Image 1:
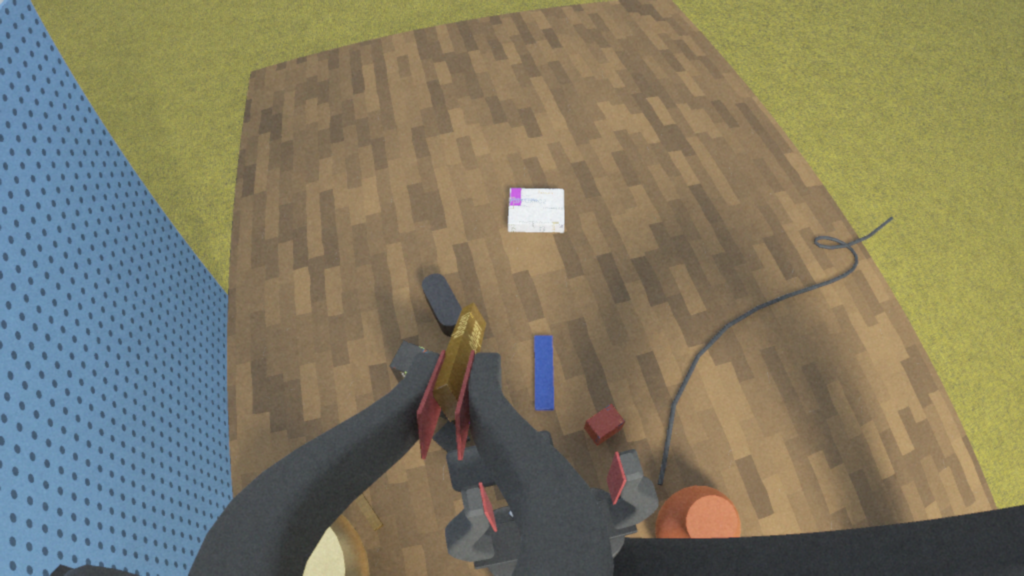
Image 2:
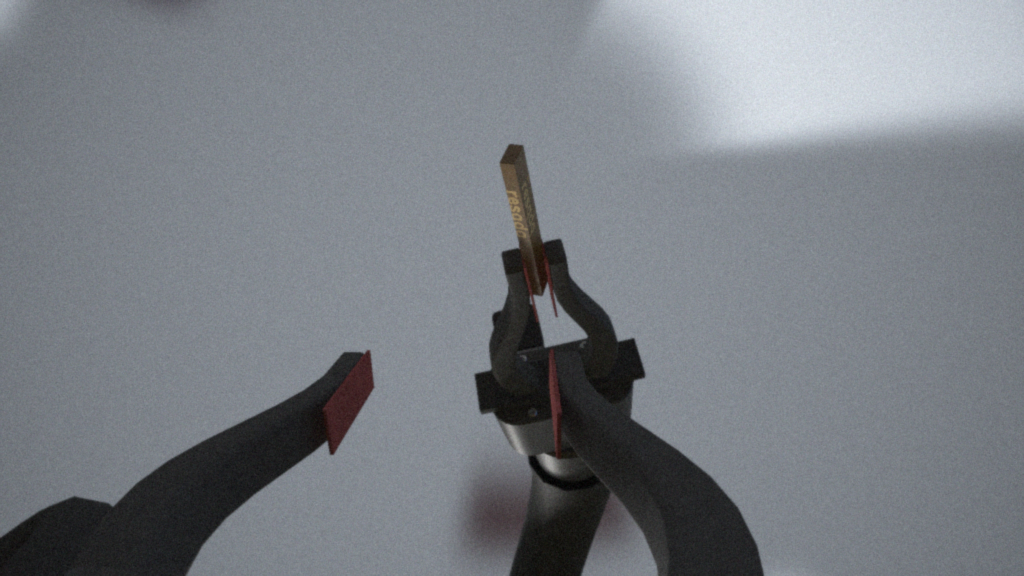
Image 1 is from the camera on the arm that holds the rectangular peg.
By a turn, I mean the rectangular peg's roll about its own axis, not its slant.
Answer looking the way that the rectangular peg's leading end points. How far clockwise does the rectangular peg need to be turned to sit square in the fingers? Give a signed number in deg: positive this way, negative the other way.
+28

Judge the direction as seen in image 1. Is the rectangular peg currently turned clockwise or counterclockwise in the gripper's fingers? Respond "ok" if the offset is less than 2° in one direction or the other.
Counterclockwise

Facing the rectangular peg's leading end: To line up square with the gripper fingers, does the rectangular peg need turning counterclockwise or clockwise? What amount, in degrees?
28° counterclockwise

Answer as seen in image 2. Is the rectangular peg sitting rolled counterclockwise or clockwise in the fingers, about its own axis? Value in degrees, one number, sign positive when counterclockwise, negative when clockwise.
-28

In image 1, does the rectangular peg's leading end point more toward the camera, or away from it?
Away
